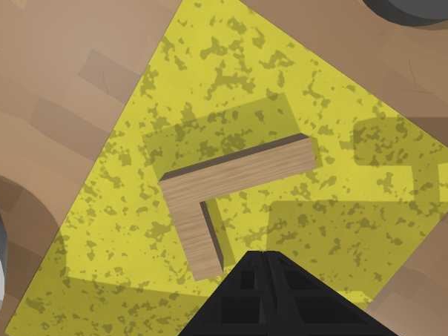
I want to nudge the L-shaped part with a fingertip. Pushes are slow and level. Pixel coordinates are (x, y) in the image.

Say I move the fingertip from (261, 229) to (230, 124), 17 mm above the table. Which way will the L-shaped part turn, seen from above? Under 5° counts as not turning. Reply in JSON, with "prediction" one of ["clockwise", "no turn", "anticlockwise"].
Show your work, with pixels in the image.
In the image, it goes mostly up.
The center of mass is at (222, 194).
The push's line passes right of the center of mass.
Pushing up, right of the center of mass, turns it counterclockwise.
Answer: {"prediction": "anticlockwise"}
